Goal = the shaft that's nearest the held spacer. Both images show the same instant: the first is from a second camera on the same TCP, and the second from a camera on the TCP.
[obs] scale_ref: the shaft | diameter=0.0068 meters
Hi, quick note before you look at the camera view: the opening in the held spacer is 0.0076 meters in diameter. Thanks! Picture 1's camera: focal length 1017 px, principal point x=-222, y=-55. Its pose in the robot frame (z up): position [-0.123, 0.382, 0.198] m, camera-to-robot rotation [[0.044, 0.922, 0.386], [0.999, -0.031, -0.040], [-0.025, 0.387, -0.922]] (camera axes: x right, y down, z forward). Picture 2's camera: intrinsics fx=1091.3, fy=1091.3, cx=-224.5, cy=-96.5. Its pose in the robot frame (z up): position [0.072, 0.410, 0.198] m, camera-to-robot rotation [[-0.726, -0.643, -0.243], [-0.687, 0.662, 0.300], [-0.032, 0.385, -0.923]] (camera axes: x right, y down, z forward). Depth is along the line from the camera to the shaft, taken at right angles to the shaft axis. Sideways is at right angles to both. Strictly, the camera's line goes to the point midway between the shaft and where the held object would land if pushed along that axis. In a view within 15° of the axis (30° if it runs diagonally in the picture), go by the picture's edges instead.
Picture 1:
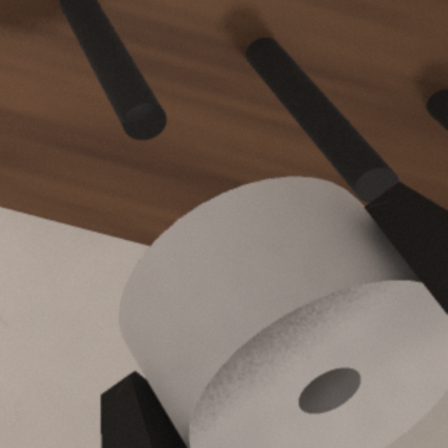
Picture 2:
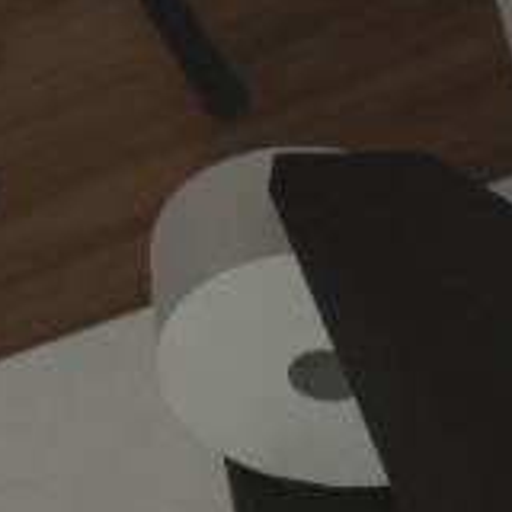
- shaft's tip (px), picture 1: x=144, y=122
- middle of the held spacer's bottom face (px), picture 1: x=243, y=279
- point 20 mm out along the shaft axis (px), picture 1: x=189, y=201
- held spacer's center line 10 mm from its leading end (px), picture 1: x=292, y=342
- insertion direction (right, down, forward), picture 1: [0.02, -0.39, 0.92]
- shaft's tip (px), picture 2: x=226, y=100
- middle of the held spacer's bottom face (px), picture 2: x=301, y=260
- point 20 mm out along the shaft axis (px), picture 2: x=281, y=186
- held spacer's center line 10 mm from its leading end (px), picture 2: x=316, y=326
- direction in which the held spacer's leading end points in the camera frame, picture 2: [0.25, -0.44, 0.86]
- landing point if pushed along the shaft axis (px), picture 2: x=206, y=102
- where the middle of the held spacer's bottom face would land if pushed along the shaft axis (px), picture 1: x=158, y=131
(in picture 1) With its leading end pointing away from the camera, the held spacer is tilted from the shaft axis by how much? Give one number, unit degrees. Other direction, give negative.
-11
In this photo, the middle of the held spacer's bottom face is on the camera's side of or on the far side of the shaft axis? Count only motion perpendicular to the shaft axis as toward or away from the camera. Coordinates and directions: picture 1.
far side
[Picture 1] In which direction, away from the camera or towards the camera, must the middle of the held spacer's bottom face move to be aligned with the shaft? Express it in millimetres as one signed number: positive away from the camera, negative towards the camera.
-2.7
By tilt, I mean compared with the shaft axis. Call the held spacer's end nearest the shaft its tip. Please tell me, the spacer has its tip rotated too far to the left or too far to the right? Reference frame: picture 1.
Too far to the left.
